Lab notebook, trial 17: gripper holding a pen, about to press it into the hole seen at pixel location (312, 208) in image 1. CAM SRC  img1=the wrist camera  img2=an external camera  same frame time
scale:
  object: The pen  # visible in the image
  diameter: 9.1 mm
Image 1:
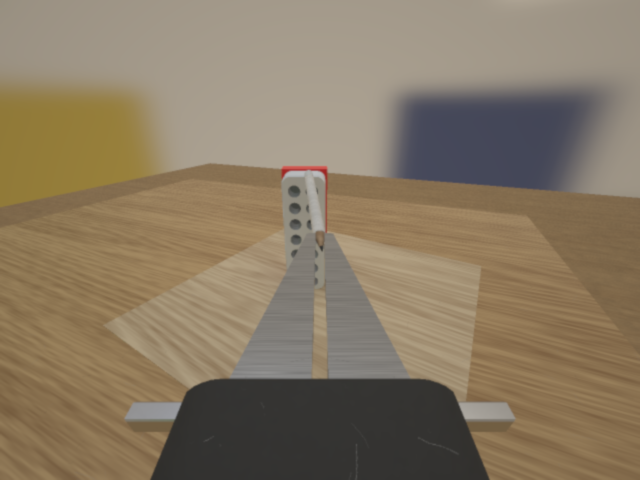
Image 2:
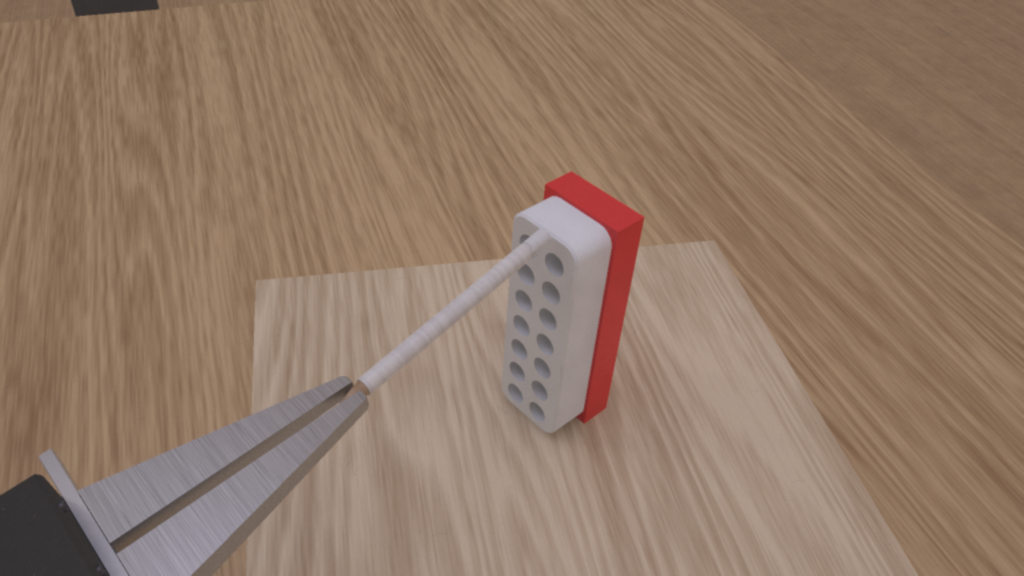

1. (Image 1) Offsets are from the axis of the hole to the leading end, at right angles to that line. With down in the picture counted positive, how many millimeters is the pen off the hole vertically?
-41 mm
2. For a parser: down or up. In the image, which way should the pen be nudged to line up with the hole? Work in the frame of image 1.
down
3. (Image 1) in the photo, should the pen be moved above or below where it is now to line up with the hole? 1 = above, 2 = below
2
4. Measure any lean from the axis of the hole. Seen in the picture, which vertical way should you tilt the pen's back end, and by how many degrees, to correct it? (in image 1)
Up, 9°
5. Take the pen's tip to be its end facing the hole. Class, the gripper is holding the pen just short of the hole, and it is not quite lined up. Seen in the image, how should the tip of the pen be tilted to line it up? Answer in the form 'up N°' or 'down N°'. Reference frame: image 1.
down 9°
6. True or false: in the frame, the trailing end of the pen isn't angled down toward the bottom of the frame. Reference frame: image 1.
False
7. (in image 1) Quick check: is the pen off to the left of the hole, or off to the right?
It's off to the left.
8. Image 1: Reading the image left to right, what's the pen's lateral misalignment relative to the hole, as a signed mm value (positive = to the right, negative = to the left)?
-3 mm
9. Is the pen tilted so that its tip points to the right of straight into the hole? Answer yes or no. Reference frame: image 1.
no
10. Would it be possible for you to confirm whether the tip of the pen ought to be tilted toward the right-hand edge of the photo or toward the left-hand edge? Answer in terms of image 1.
It ought to be tilted toward the right-hand edge.
